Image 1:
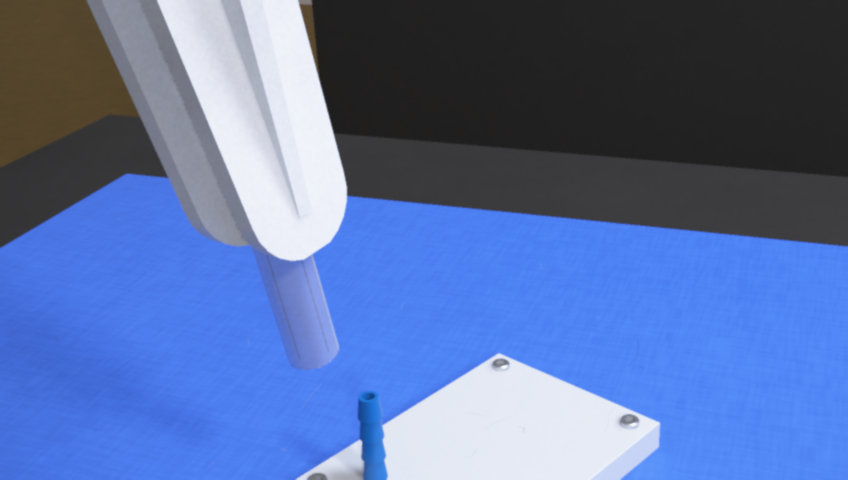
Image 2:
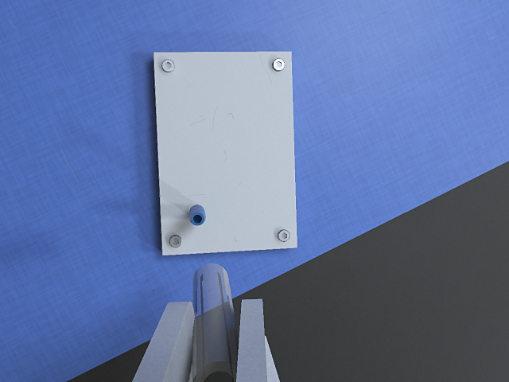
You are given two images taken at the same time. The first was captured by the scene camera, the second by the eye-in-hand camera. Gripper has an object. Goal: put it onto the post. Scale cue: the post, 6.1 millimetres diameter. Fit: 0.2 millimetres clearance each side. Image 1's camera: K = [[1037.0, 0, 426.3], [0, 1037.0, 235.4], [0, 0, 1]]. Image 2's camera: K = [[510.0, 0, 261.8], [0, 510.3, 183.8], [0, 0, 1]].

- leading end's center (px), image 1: (313, 353)
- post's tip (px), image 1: (368, 396)
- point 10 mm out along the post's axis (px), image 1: (365, 359)
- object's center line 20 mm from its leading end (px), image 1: (290, 277)
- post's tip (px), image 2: (197, 219)
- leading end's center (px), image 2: (210, 279)
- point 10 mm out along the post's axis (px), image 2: (197, 222)
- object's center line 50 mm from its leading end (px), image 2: (218, 372)
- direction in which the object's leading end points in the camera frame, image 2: [-0.13, -0.23, 0.97]
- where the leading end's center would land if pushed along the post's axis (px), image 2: (208, 265)
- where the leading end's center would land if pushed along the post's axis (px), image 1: (322, 434)
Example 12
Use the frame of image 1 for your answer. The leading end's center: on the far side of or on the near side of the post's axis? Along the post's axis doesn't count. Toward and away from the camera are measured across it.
near side
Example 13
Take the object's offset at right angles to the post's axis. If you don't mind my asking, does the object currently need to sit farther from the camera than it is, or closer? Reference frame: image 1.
farther
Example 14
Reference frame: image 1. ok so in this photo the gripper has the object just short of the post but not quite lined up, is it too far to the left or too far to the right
too far to the left
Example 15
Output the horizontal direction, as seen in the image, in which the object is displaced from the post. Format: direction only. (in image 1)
left
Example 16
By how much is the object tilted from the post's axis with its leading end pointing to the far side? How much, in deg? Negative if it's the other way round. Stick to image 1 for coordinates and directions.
6
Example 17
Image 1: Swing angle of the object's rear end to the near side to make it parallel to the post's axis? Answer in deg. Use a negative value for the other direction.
-6
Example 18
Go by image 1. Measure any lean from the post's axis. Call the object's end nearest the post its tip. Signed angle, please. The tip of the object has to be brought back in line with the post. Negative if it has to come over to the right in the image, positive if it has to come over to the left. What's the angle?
8°
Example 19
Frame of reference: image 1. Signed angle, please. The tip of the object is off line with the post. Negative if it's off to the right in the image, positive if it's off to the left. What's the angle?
-8°
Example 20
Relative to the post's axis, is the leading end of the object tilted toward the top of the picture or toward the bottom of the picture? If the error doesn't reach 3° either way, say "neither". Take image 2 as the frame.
up
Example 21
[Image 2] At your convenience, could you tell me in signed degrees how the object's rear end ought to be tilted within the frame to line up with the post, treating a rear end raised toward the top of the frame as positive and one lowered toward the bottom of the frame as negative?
+10°
